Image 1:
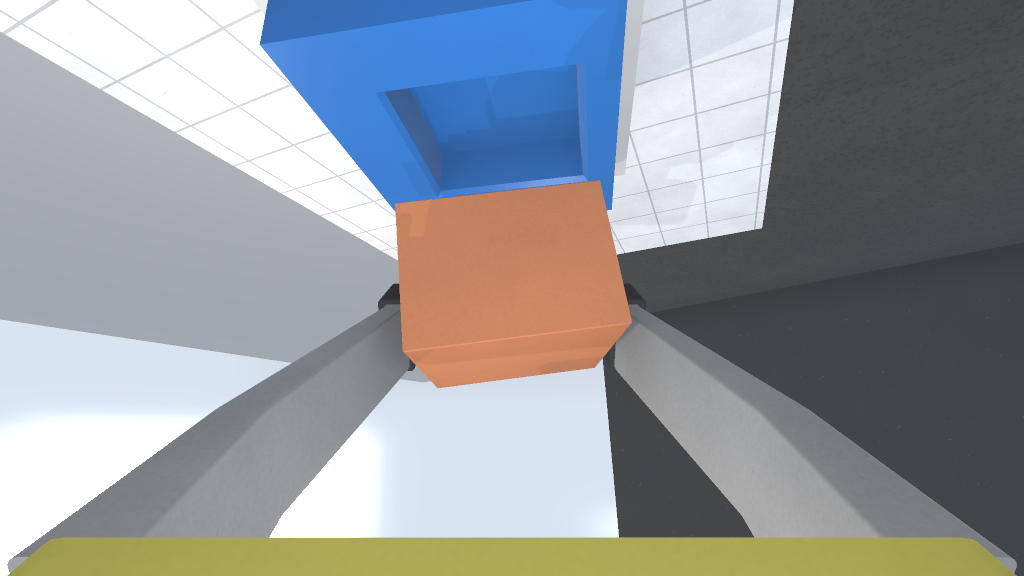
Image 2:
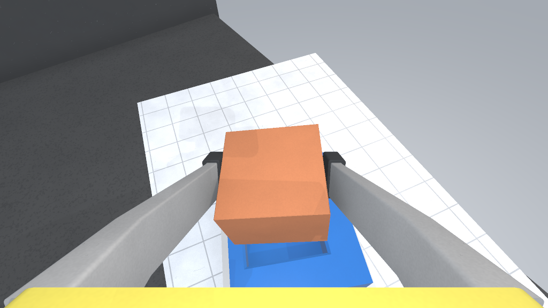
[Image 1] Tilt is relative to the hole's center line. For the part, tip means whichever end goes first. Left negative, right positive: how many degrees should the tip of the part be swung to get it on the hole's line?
6°

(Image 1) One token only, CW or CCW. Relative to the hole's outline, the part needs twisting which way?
CCW

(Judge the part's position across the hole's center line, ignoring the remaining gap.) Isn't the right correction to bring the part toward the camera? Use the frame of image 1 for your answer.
No
